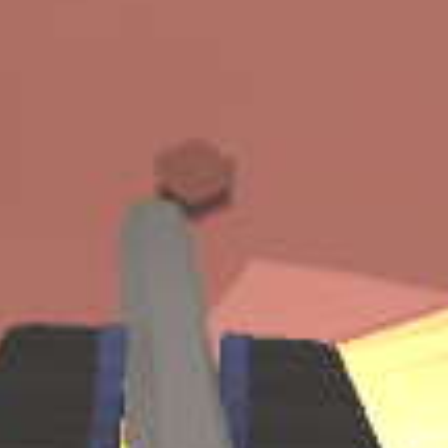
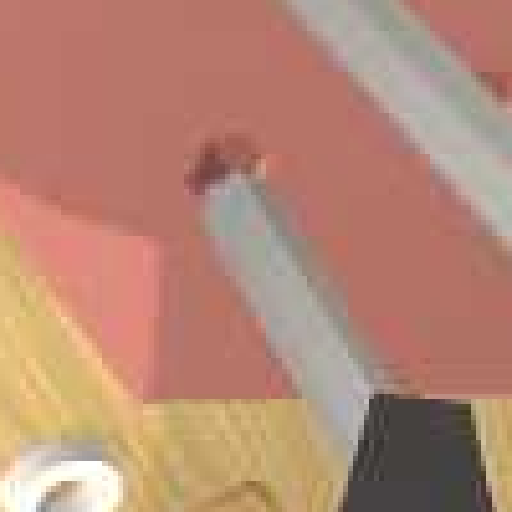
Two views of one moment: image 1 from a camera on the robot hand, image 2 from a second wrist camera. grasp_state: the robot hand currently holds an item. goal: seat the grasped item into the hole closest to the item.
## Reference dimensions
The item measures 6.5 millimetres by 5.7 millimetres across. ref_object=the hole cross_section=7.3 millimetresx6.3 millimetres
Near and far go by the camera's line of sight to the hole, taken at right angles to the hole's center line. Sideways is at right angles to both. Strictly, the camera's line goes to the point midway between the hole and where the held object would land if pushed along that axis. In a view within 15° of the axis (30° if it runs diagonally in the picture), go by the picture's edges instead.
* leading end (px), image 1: (153, 230)
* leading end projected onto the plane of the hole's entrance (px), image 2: (193, 148)
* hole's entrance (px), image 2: (229, 171)
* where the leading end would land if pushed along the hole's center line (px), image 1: (155, 215)

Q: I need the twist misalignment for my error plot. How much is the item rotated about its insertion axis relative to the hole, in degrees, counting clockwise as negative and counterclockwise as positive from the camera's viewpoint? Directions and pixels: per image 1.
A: 24°

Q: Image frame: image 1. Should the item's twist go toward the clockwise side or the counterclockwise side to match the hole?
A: clockwise

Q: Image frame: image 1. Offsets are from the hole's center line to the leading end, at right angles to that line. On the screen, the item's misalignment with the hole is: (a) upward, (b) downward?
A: (b) downward
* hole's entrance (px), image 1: (195, 180)
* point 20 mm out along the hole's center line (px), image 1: (195, 220)
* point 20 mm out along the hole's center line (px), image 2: (338, 309)
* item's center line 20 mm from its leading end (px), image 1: (162, 301)
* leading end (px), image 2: (232, 198)
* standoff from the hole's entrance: 7.5 mm

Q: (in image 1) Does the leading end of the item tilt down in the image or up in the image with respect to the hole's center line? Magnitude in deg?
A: 5° up

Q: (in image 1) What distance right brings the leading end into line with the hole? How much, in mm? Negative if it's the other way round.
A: 3.7

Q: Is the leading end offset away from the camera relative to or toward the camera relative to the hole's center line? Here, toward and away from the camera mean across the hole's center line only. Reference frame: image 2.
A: toward

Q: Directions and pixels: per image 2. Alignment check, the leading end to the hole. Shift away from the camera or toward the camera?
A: away
